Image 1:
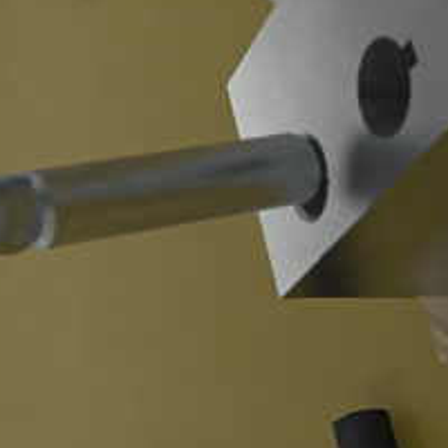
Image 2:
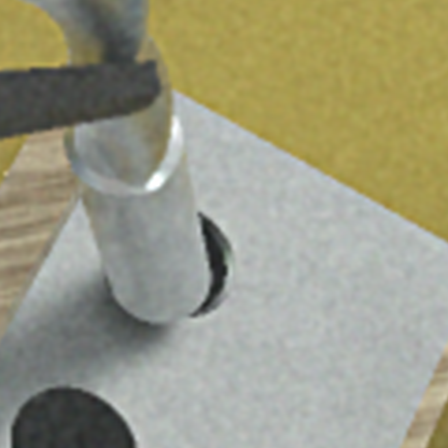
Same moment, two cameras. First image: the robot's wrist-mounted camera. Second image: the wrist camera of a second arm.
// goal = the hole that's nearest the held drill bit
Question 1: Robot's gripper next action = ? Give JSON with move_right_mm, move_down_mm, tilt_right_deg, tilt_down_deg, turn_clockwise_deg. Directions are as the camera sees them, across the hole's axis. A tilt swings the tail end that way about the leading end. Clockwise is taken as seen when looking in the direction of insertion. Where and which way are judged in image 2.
{"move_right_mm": 3.4, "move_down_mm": -3.7, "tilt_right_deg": 21, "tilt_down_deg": -3, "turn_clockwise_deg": 0}

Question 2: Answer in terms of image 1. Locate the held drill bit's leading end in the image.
(297, 167)

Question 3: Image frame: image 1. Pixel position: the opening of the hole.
(307, 178)

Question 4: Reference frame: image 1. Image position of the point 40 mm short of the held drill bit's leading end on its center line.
(79, 202)

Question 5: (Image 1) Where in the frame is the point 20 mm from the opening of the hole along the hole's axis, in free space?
(182, 179)

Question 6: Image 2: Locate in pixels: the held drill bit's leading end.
(160, 278)

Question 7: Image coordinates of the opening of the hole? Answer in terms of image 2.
(174, 259)

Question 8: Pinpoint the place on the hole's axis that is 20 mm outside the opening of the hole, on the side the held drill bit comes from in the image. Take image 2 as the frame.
(228, 192)

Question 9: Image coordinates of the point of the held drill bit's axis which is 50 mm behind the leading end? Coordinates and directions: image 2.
(120, 132)

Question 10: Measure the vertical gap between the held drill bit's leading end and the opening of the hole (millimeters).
3.7 mm

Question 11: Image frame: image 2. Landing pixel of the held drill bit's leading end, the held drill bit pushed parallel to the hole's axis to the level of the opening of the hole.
(150, 289)

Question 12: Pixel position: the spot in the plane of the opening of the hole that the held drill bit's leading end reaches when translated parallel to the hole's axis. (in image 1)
(321, 167)
